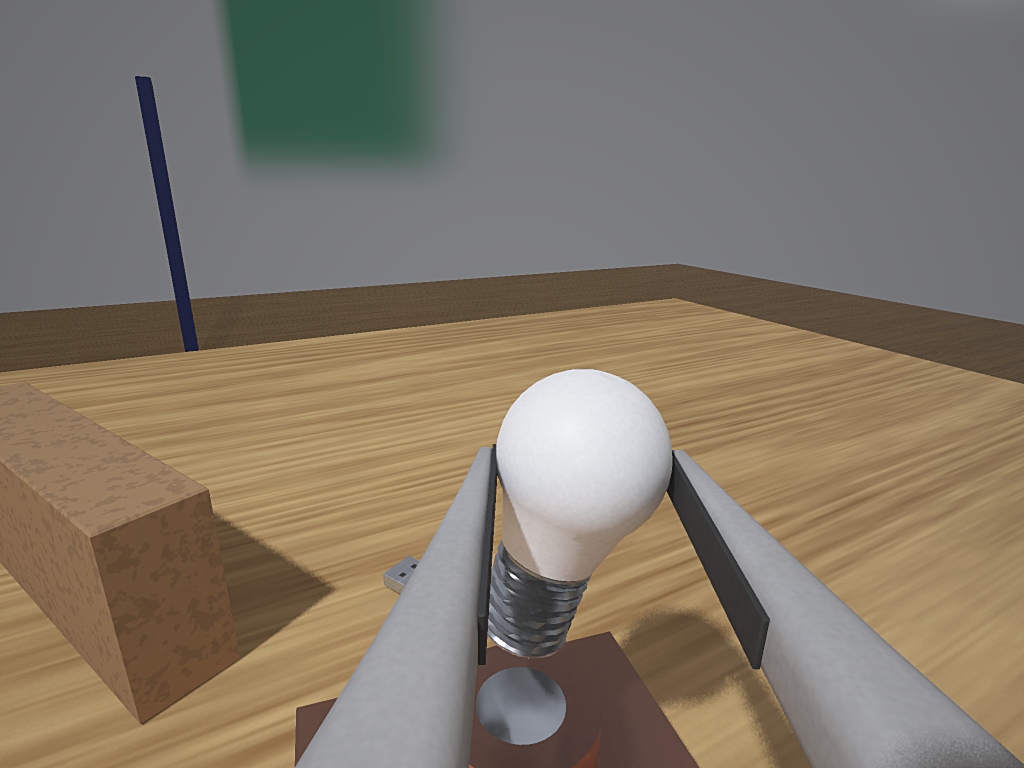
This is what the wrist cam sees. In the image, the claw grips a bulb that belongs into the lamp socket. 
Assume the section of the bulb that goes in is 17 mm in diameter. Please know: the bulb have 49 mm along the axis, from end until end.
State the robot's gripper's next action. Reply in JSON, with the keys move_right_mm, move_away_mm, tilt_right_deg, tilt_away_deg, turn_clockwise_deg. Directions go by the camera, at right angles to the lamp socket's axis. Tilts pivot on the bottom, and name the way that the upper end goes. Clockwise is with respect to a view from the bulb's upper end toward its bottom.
{"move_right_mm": 0.4, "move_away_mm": 1.4, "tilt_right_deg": -16, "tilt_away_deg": -1, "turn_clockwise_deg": 0}

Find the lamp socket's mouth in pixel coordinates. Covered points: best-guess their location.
(520, 703)

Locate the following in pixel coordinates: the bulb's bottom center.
(520, 624)

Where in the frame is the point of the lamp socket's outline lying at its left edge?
(476, 701)

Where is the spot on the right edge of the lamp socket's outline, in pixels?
(565, 704)

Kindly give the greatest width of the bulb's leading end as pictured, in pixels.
86 px

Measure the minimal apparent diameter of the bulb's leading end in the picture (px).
57 px

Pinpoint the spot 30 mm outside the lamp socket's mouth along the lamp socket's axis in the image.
(524, 575)

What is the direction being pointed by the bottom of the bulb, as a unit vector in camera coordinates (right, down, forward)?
[-0.28, 0.91, 0.31]

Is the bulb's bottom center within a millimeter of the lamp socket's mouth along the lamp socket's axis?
no

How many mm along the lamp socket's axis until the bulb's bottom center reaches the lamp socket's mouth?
20.5 mm

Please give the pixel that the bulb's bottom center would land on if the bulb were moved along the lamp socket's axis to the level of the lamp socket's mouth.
(518, 709)
